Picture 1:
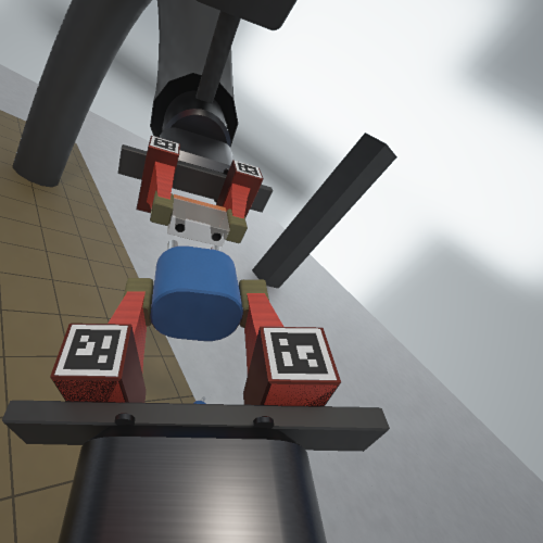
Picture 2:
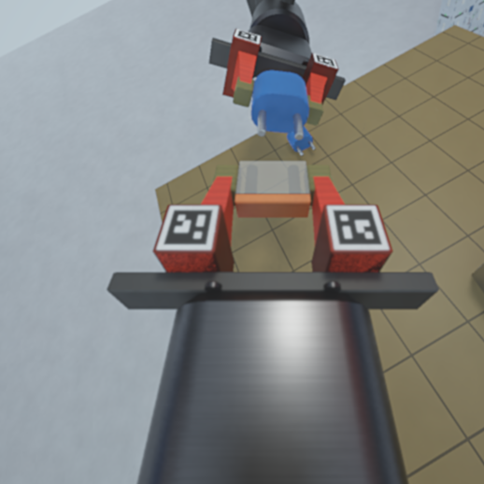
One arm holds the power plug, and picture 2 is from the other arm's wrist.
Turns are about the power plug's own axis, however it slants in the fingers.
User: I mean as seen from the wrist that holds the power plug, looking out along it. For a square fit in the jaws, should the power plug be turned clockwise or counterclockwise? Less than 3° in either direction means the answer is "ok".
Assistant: Counterclockwise
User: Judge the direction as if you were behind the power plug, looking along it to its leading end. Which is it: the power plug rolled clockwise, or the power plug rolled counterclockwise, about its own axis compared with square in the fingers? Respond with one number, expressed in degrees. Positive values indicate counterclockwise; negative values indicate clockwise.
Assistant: -9
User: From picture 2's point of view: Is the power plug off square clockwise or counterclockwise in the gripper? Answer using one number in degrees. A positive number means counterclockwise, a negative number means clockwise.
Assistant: 9
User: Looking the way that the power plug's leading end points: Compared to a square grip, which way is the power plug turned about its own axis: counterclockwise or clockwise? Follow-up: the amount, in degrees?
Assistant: Clockwise, 9°
